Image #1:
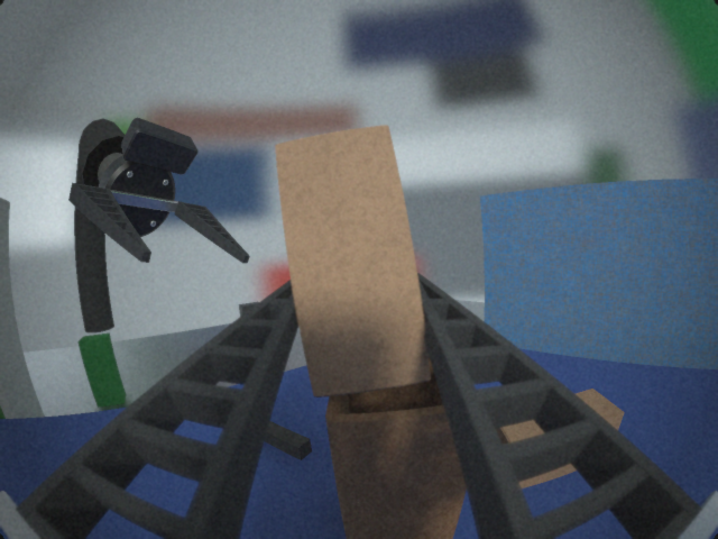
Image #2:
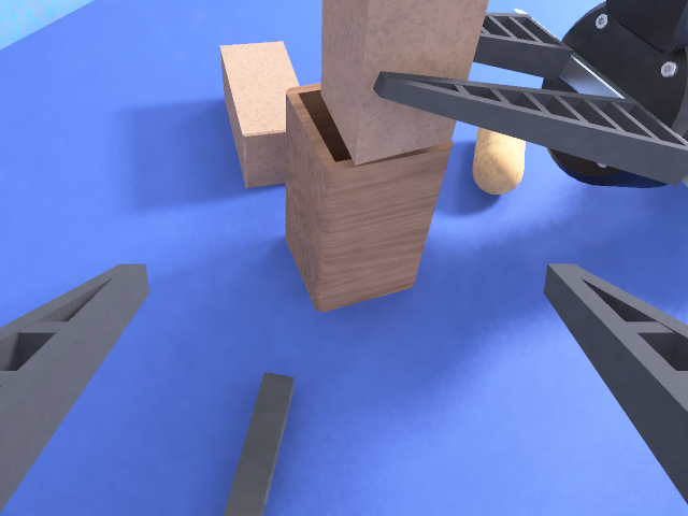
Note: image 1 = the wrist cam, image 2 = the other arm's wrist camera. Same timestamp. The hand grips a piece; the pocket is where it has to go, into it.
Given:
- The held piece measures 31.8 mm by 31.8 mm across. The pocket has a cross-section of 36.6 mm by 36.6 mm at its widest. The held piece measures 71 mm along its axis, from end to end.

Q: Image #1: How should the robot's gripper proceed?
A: Tilt the piece's back end 6 deg to the right and 4 deg nearer to the camera, pivoting on its bottom. Move the piece 9 mm to the right and 2 mm further from the camera. Then slide it straight in.

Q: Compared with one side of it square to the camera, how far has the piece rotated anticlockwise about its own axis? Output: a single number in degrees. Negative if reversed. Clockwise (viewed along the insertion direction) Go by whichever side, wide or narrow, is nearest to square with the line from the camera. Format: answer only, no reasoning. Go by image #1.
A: -2
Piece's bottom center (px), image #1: (371, 371)
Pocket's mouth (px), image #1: (397, 380)
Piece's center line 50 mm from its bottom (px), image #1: (345, 215)
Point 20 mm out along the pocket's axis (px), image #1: (396, 324)
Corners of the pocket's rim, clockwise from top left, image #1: (345, 362), (436, 355), (468, 400), (339, 414)
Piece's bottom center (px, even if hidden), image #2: (384, 119)
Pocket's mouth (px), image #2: (367, 116)
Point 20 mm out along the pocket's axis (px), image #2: (374, 63)
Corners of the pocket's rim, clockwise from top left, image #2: (297, 93), (394, 78), (440, 141), (335, 162)
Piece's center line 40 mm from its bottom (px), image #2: (399, 7)
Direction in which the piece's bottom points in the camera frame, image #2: [-0.04, 0.54, 0.84]
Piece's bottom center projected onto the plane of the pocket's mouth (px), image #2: (382, 132)
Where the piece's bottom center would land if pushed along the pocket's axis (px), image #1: (371, 385)

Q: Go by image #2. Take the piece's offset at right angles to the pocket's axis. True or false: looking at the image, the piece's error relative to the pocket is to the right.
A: True

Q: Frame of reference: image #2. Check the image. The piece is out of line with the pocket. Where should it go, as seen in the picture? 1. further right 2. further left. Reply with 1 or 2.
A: 2
